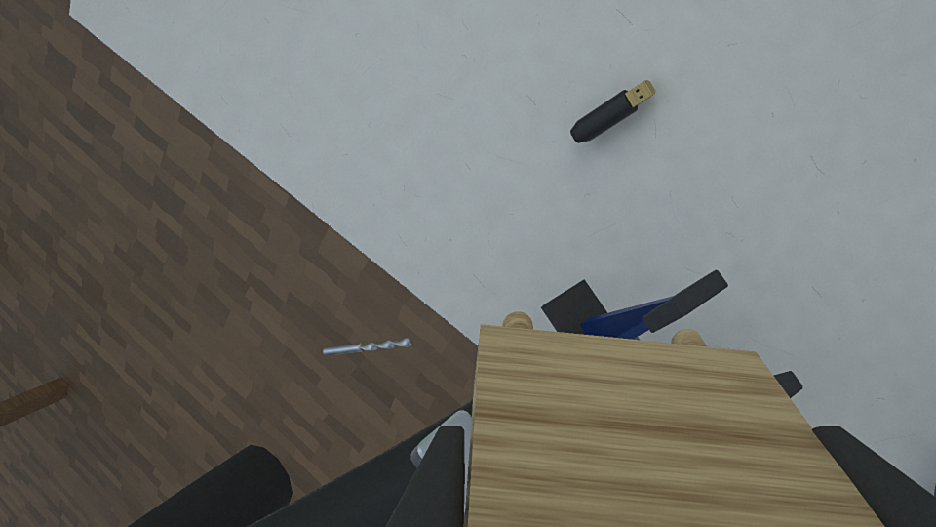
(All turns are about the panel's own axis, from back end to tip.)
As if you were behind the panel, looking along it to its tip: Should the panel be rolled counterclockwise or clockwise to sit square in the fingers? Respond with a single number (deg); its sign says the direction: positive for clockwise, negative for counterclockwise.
-5.4
